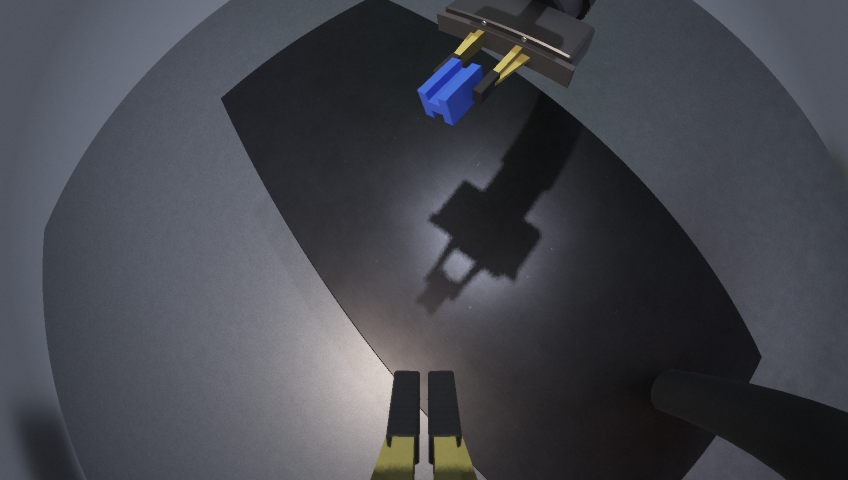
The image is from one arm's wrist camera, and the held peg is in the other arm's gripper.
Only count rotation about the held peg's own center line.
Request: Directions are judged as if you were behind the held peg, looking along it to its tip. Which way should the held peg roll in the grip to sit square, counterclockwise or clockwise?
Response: Counterclockwise
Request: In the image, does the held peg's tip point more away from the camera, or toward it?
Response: Toward
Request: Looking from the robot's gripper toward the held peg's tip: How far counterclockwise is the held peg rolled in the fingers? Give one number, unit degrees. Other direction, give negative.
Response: -10
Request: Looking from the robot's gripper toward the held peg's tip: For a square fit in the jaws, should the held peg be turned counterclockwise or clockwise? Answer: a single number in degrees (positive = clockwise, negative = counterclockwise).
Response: -10
